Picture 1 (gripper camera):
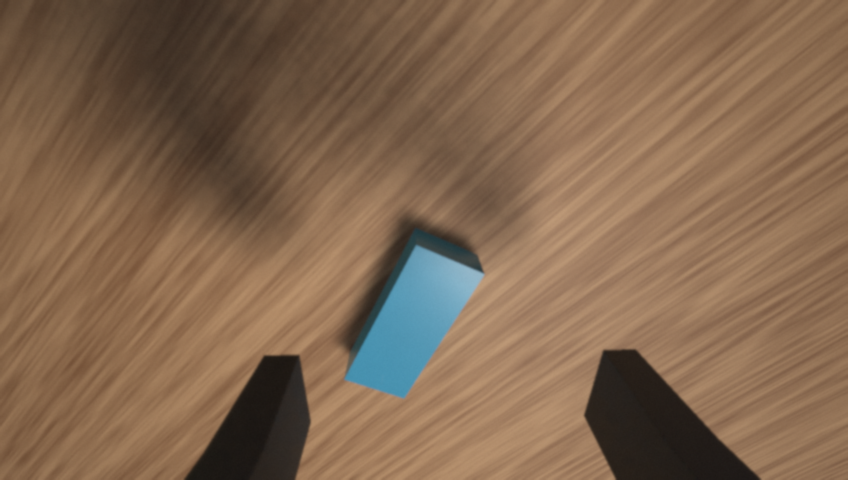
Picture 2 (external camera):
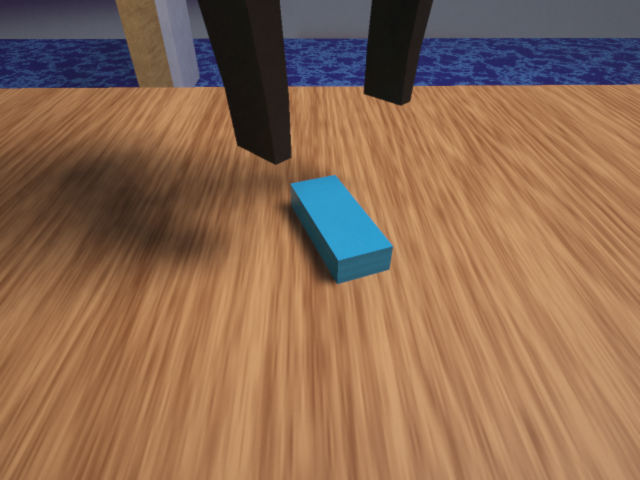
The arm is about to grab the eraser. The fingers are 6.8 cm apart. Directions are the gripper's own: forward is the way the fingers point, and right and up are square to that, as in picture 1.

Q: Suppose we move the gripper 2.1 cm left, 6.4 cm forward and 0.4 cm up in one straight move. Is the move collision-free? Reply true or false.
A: false

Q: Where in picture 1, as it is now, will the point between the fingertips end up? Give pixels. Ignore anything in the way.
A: (380, 249)

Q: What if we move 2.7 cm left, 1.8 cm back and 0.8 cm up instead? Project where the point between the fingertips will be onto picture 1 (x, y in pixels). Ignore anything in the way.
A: (312, 440)

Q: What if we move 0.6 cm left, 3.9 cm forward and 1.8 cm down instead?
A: (421, 336)

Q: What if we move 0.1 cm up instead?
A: (451, 383)

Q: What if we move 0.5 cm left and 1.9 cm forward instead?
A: (425, 333)

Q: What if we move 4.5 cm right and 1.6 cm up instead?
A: (656, 331)

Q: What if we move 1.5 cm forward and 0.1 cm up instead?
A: (445, 340)
